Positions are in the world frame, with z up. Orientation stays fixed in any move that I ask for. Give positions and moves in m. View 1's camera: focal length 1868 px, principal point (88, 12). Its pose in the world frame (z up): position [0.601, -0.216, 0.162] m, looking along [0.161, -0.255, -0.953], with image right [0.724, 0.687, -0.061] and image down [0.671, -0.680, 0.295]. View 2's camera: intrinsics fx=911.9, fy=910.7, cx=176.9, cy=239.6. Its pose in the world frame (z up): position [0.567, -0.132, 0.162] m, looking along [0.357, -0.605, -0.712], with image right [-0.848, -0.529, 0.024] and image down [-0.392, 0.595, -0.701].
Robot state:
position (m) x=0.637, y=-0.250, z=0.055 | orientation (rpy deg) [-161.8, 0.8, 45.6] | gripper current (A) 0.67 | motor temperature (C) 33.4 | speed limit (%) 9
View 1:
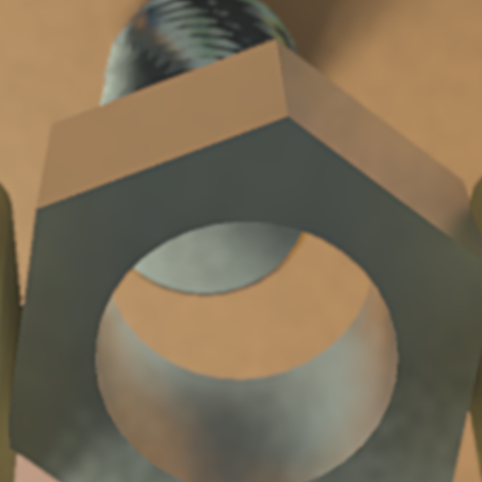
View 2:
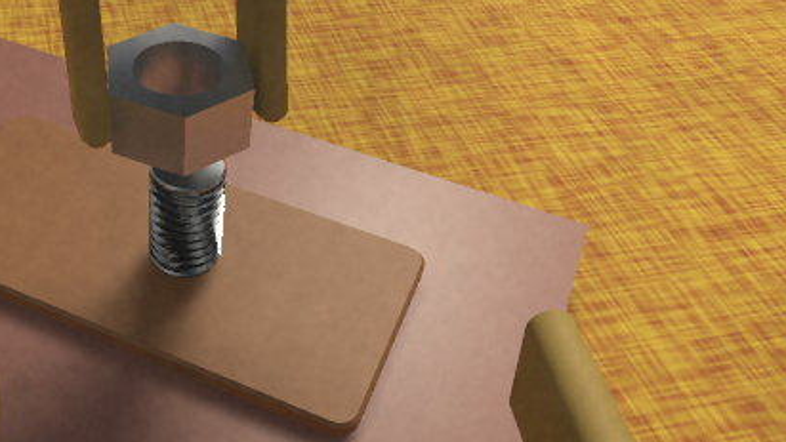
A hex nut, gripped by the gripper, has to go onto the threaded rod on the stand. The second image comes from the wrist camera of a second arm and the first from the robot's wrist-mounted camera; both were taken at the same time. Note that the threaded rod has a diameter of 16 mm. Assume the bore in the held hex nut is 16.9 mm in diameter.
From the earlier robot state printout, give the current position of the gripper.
x=0.637, y=-0.250, z=0.055
